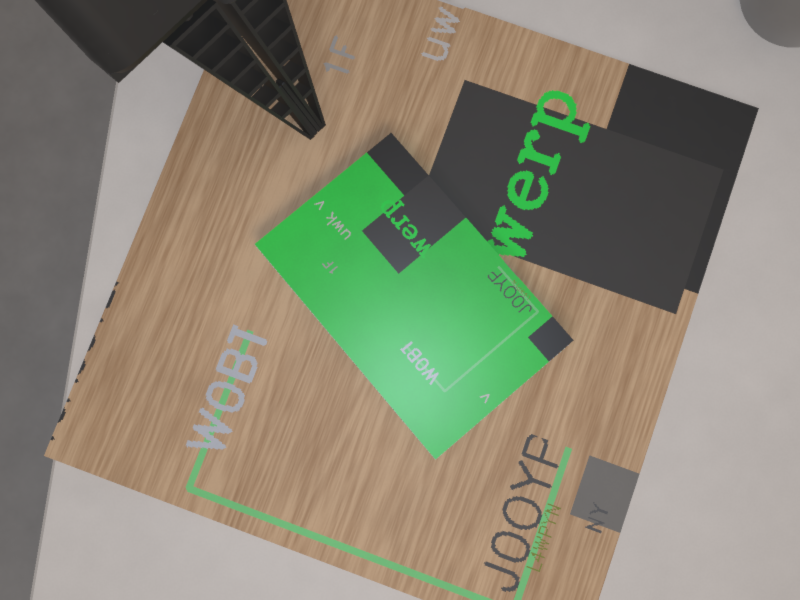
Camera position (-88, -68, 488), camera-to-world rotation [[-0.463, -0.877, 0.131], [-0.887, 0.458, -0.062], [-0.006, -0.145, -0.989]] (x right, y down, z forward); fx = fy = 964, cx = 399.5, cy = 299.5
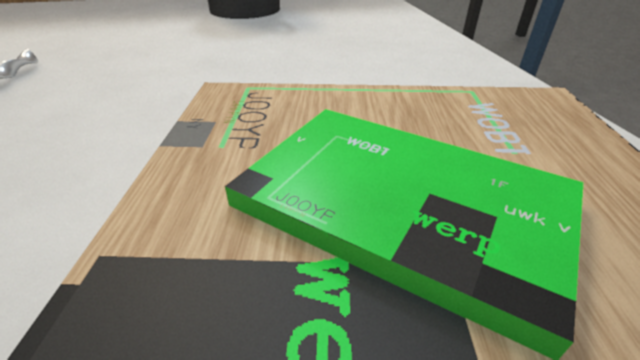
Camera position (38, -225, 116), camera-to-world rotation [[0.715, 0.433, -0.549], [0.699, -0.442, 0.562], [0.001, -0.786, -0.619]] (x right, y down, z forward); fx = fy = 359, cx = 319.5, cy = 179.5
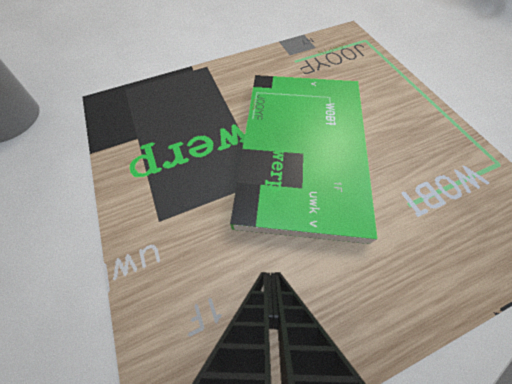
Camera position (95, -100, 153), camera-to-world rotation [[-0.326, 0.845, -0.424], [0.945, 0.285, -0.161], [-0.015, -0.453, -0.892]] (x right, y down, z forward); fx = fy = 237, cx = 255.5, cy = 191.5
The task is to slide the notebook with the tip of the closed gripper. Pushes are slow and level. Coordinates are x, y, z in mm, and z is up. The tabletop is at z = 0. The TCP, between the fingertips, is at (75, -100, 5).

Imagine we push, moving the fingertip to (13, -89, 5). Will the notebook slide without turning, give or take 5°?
No

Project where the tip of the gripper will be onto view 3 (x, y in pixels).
(312, 193)
